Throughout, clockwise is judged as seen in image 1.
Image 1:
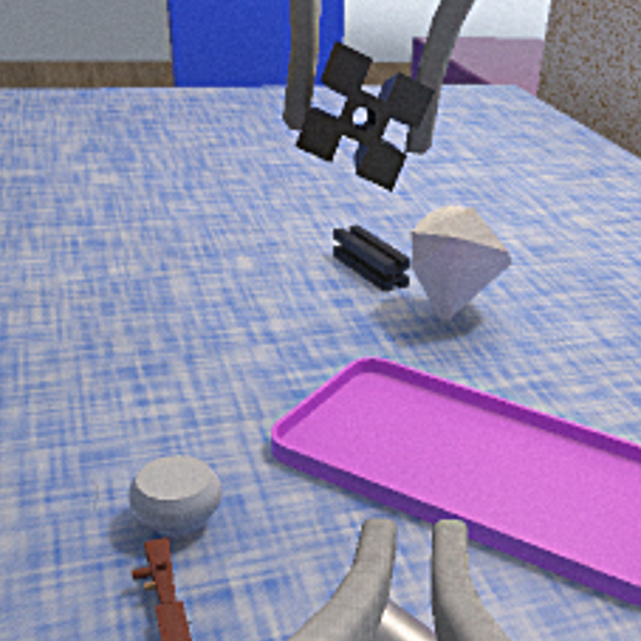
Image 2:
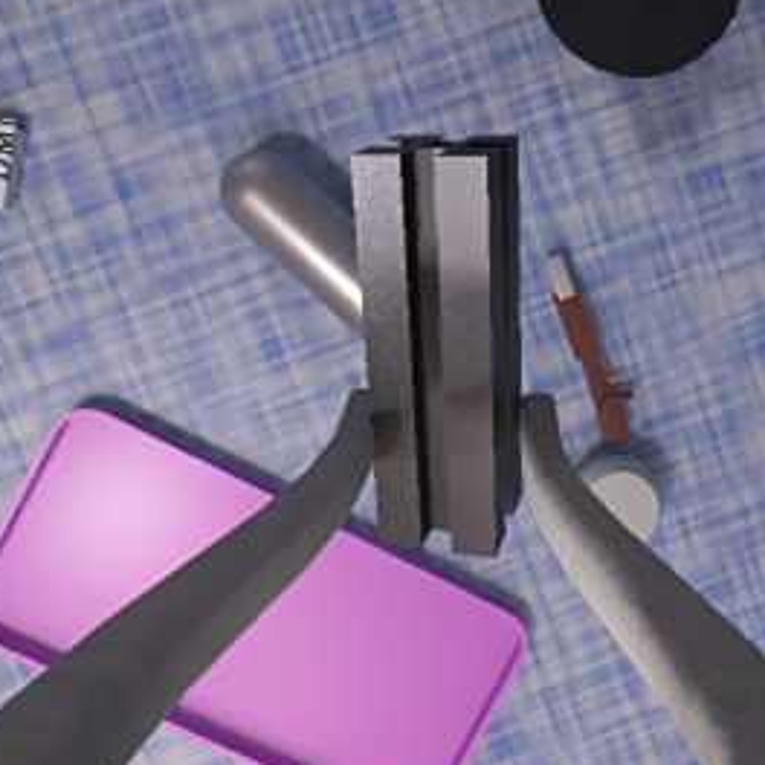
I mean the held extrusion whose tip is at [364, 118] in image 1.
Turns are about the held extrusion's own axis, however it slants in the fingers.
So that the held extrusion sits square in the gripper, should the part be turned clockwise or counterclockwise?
Counterclockwise
